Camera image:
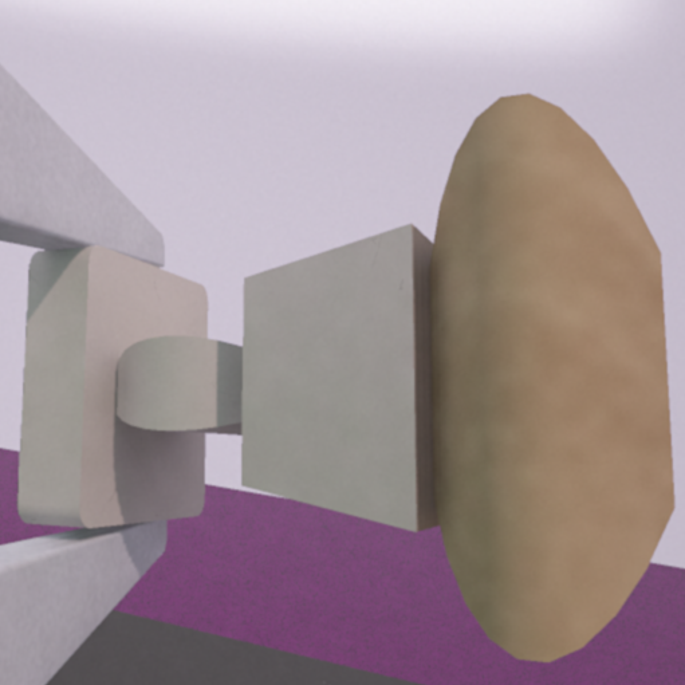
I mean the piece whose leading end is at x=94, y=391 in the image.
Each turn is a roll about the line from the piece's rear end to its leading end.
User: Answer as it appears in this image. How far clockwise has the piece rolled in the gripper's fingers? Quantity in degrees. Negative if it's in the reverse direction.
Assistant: +4
